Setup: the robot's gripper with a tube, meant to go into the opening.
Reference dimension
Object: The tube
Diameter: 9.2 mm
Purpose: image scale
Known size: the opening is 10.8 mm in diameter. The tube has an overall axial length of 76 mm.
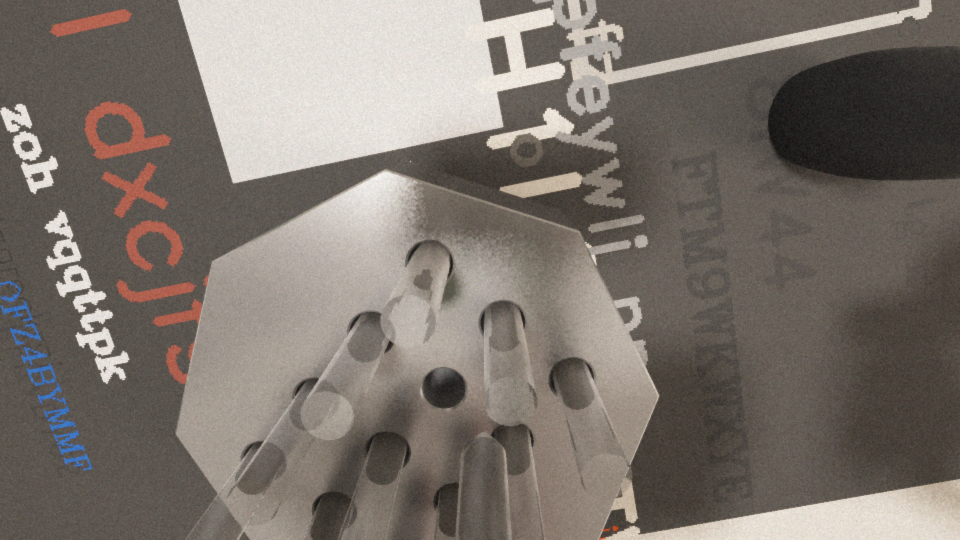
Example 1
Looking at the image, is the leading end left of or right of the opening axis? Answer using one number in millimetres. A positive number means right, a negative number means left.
10.0
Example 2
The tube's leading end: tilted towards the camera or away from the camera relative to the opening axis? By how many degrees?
0 deg
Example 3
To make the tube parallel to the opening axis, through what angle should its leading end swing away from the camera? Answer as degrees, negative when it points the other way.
0
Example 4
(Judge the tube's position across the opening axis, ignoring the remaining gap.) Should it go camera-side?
Yes.
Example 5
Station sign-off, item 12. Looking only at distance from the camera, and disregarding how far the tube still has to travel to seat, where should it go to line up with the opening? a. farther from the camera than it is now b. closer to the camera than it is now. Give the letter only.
b
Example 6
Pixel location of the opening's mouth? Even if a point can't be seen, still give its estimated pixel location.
[443, 389]
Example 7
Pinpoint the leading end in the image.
[483, 436]
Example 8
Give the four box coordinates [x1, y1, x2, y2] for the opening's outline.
[421, 369, 465, 409]
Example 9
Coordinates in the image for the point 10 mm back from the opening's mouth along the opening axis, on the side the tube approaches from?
[440, 408]
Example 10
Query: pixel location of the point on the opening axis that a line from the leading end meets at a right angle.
[437, 427]
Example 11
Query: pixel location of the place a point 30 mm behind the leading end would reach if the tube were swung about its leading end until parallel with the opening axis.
[483, 527]
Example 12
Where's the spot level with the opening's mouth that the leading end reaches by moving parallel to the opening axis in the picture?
[483, 397]
